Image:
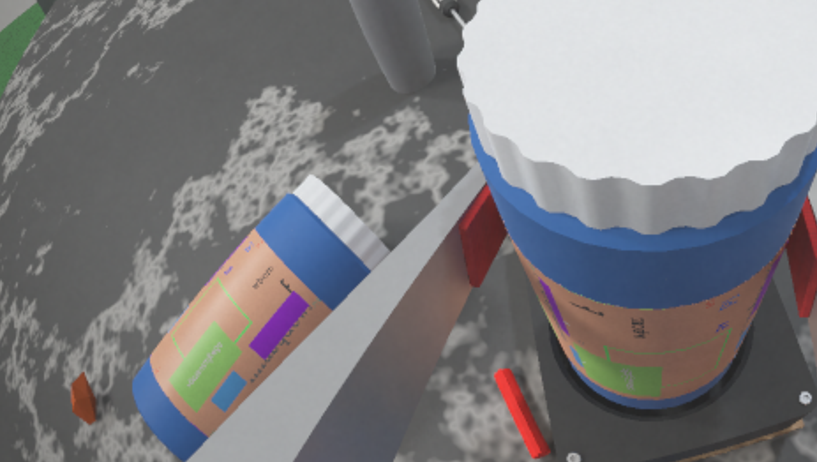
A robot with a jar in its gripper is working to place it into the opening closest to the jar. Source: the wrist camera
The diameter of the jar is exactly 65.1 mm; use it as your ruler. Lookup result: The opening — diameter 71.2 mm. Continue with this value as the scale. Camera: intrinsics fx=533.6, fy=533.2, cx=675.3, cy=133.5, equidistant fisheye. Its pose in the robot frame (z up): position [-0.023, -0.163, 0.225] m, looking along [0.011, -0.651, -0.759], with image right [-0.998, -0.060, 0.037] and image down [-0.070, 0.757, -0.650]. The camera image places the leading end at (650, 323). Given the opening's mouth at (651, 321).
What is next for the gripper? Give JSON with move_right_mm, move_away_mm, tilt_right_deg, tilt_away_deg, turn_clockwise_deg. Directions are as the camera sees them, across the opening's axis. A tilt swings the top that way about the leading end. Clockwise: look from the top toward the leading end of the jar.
{"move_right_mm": 0.2, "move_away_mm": 1.0, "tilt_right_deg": 0, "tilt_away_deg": 0, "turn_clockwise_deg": 0}

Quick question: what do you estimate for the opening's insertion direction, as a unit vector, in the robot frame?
[0.00, 0.00, -1.00]

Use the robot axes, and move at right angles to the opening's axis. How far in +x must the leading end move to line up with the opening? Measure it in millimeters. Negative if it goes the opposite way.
-0.1

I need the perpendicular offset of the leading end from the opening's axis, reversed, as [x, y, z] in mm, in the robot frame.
[-0.1, -1.0, 0.0]

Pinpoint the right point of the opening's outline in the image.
(748, 318)

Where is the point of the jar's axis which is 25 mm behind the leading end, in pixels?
(650, 297)

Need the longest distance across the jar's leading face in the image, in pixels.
167 px

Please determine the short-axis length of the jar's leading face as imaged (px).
153 px

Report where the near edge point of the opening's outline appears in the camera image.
(652, 415)

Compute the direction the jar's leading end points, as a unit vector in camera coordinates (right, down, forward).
[-0.04, 0.65, 0.76]

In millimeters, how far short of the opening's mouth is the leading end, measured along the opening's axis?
0.2 mm

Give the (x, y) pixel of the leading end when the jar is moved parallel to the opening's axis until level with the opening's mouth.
(650, 323)

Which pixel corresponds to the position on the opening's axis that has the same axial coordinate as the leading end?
(651, 321)

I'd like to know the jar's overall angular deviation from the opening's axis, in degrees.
0°
